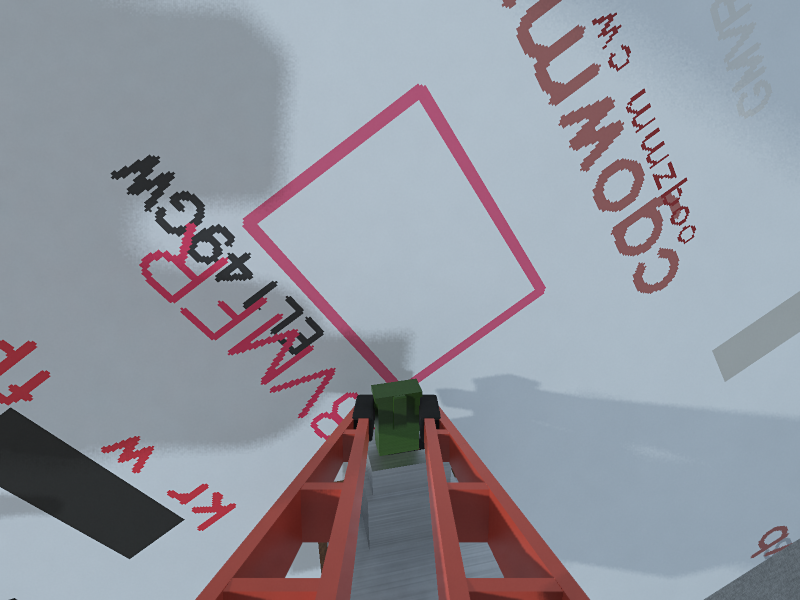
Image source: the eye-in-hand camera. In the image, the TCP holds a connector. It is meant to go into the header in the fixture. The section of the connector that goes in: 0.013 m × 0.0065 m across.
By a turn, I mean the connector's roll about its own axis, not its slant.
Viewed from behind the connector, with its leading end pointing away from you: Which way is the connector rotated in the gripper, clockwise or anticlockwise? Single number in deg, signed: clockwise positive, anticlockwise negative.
-13.8
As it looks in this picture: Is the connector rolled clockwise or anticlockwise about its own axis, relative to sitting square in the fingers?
anticlockwise
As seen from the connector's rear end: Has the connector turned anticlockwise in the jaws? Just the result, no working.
yes
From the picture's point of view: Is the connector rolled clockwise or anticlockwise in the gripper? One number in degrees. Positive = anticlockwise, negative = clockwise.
13.8
